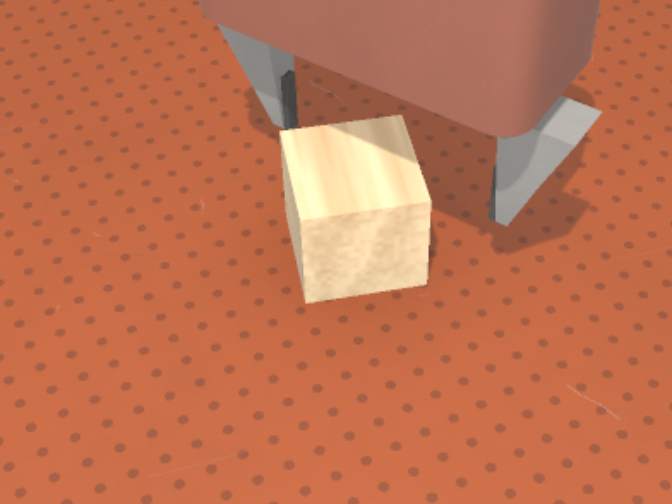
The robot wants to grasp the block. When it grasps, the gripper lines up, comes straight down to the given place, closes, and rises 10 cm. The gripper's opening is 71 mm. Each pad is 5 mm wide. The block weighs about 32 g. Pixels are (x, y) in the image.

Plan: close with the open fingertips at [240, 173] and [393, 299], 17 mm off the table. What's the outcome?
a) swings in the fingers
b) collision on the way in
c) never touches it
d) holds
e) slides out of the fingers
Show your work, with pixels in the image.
Way in: clear.
The fingers overlap it by 19 mm from their tips.
They meet a corner or a slope.
That's too steep for friction to hold.
Answer: e
